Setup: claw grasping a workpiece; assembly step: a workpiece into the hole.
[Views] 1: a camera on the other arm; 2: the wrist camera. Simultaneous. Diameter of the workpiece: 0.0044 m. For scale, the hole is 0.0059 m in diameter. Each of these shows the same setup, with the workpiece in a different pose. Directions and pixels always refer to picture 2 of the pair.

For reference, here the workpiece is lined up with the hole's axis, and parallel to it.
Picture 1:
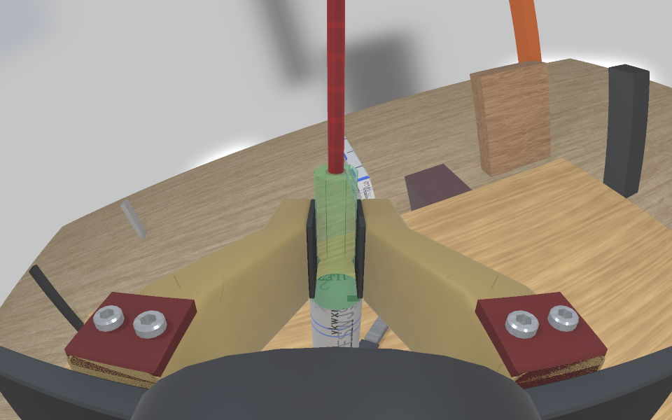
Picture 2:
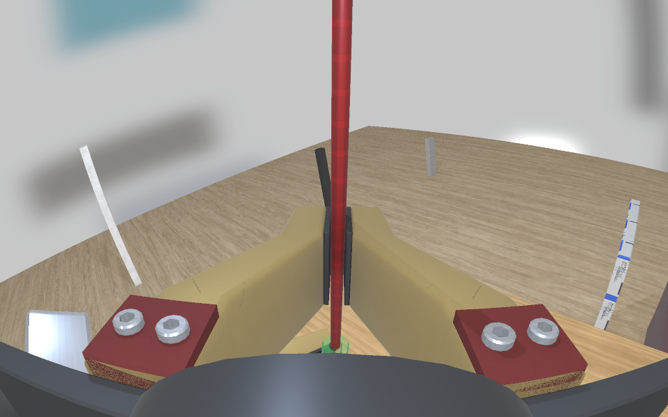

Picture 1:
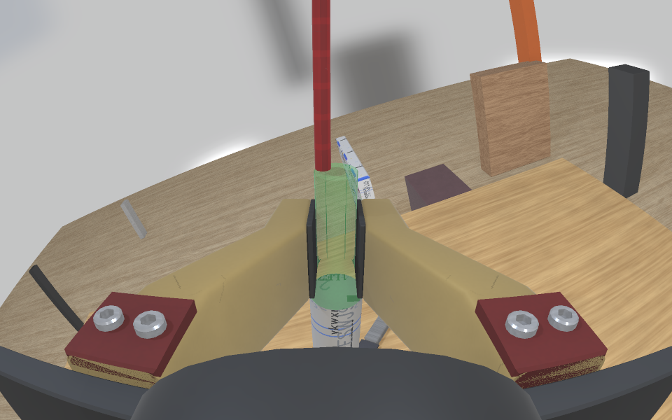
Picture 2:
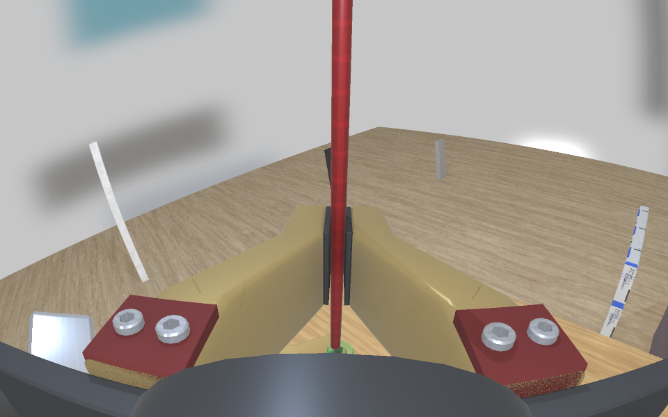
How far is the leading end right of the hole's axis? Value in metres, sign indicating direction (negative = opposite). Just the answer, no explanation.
-0.002
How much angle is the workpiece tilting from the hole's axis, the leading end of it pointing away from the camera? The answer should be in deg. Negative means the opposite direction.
0
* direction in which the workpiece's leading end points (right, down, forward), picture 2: [-0.01, 0.79, 0.61]

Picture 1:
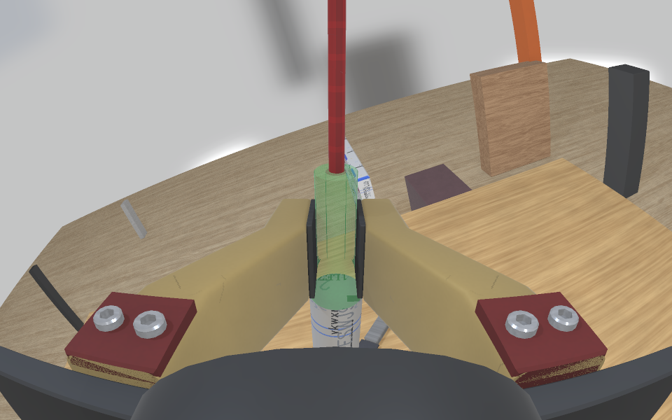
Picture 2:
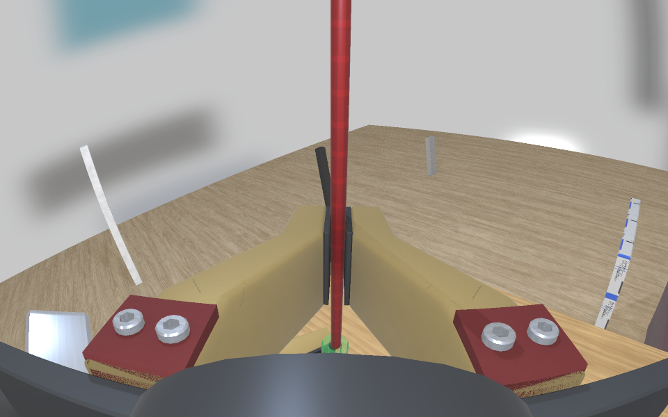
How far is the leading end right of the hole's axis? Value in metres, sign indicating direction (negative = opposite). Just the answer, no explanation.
0.000
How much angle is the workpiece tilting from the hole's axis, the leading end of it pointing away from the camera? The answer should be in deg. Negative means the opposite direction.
0
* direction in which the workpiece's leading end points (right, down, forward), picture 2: [0.00, 0.79, 0.62]

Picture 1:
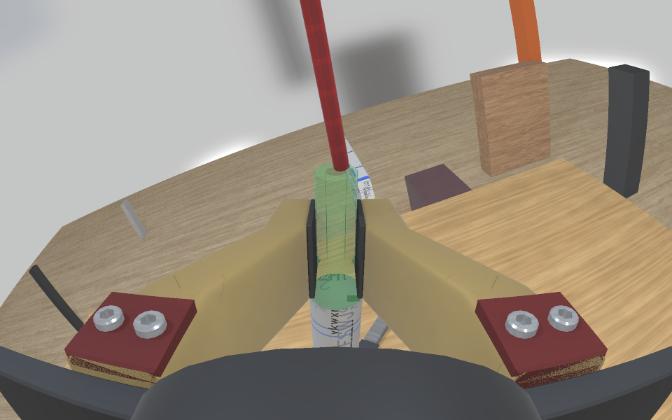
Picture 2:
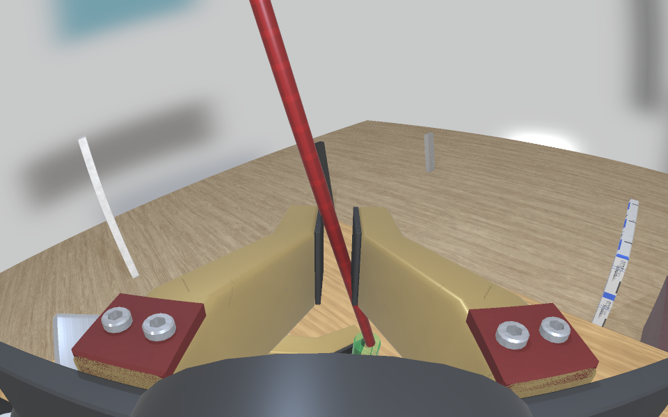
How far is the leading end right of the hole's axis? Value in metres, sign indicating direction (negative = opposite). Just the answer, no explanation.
0.001
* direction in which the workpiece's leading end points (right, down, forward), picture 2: [0.24, 0.77, 0.60]

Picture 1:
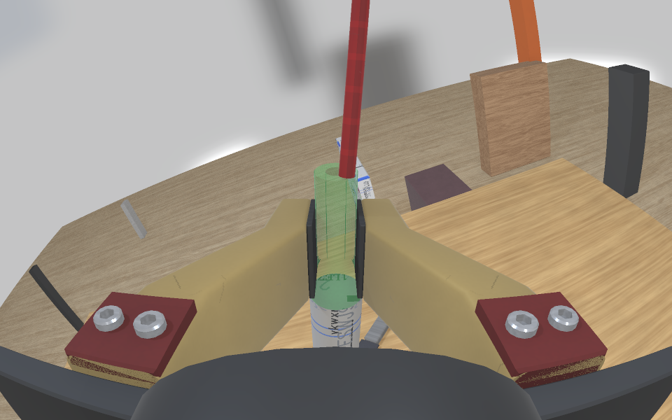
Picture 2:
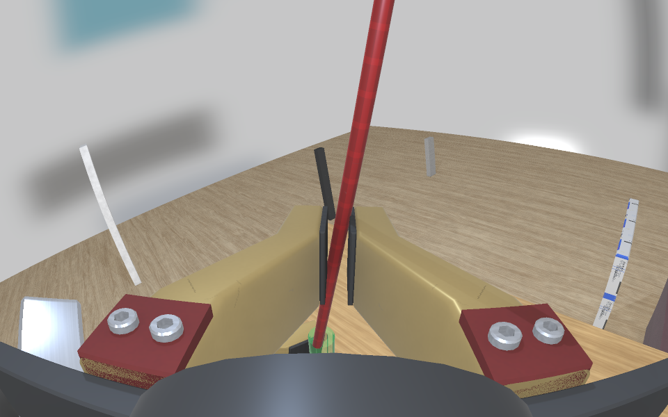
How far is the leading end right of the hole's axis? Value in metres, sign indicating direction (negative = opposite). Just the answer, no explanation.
-0.002
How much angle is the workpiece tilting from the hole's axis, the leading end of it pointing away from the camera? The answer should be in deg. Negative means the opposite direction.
1
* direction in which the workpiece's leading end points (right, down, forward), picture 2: [-0.13, 0.78, 0.61]

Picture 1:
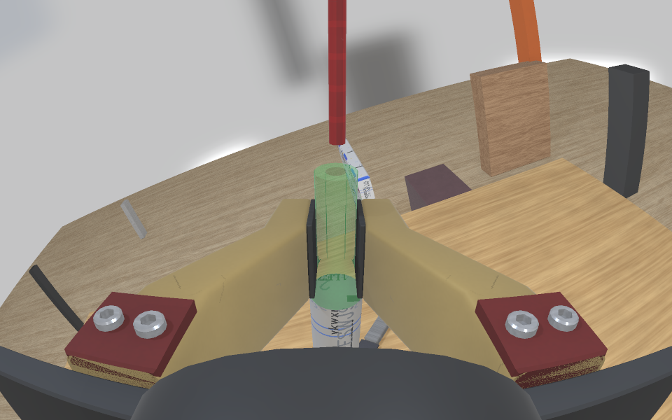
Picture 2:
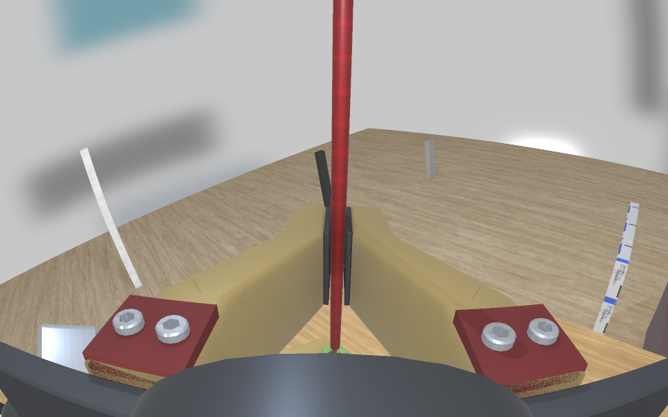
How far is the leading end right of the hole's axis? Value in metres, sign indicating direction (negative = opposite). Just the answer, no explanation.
0.000
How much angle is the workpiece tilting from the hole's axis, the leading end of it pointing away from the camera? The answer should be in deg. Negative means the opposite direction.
0
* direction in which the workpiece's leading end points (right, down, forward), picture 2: [-0.01, 0.80, 0.61]
